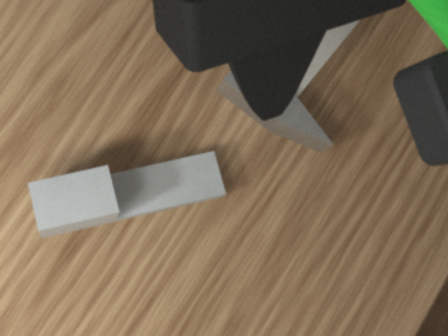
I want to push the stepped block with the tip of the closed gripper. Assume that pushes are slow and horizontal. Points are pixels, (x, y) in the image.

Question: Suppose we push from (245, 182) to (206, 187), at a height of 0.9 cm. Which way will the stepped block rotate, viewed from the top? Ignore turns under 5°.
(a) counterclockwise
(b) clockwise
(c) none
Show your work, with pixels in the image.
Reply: In the image, it goes mostly left.
The center of mass is at (101, 198).
The push's line passes through the center of mass.
Pushing left, through the center of mass, slides it with almost no turn.
Answer: c
